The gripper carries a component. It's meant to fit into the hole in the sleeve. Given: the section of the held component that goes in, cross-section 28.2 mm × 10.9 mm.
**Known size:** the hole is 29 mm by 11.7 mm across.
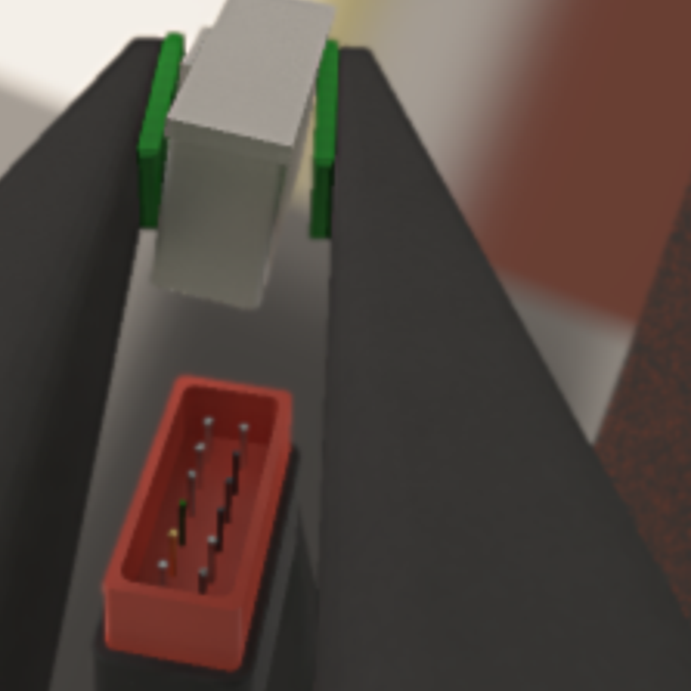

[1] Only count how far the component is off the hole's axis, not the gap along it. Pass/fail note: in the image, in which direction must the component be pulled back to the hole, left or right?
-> Left
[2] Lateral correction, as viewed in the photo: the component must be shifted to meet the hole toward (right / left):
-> Left
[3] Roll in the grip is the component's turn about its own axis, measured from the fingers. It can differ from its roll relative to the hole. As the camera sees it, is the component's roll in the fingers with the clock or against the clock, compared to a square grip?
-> with the clock
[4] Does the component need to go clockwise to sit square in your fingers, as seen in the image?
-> No
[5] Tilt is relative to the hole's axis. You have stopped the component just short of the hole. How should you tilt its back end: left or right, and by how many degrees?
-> Left, 7°
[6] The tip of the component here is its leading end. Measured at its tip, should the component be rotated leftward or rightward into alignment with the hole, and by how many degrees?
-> Rightward, 7°
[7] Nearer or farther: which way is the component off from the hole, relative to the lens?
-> Farther
